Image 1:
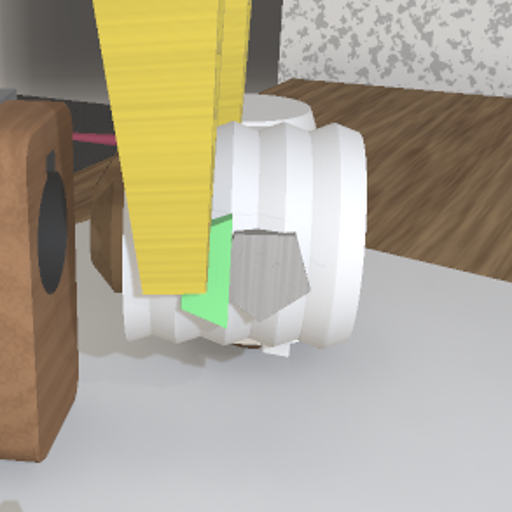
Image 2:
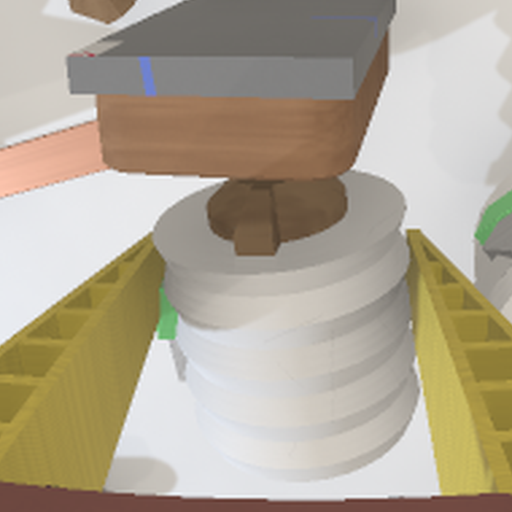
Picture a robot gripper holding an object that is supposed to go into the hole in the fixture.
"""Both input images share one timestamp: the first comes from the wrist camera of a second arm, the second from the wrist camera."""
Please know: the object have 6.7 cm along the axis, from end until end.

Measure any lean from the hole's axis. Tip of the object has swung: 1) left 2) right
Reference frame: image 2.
1

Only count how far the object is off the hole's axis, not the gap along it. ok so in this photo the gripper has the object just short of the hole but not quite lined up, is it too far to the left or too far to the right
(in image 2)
too far to the right

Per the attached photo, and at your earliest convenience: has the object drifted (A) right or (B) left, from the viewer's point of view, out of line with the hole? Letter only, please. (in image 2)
A

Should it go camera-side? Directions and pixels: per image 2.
No.

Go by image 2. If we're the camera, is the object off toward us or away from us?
toward us
